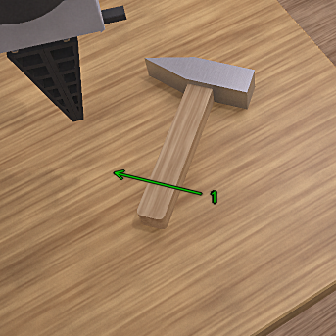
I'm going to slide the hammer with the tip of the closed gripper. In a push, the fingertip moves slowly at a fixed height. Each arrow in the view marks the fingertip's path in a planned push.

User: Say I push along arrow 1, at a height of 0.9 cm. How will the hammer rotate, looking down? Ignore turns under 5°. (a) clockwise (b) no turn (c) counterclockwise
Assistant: a
